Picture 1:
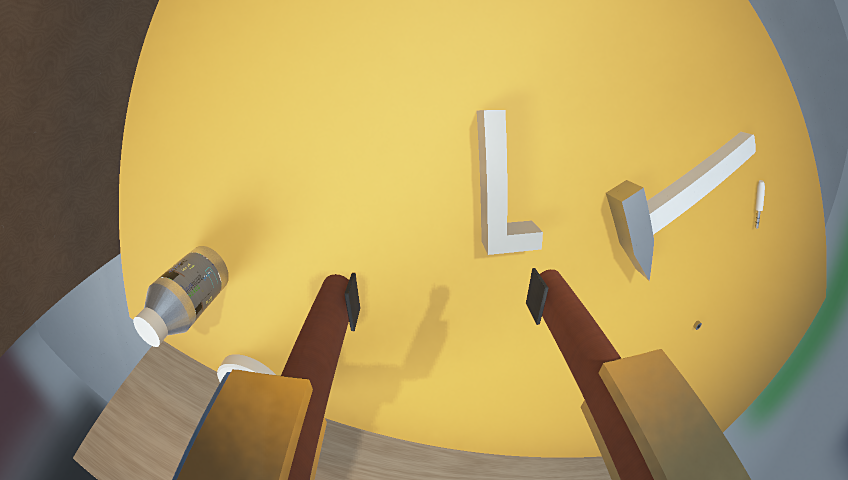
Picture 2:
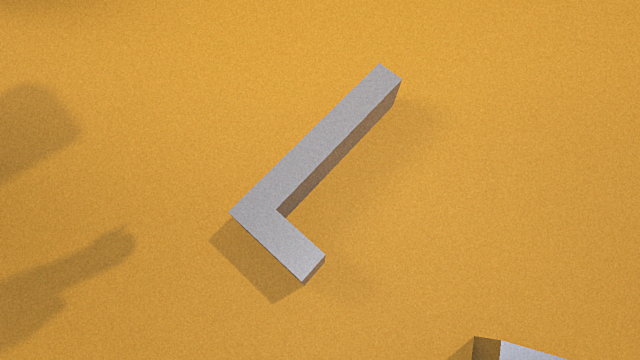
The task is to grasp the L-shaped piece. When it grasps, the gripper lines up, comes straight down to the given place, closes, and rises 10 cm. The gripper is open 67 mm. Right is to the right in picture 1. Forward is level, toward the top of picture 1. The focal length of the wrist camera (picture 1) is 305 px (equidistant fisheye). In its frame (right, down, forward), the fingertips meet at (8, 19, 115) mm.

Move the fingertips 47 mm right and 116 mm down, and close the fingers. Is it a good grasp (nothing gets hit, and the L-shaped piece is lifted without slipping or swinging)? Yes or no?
Yes

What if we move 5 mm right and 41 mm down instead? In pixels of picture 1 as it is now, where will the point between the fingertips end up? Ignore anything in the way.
(447, 244)

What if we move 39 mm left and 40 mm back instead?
(357, 361)

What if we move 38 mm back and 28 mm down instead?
(438, 319)

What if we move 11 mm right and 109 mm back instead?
(455, 434)
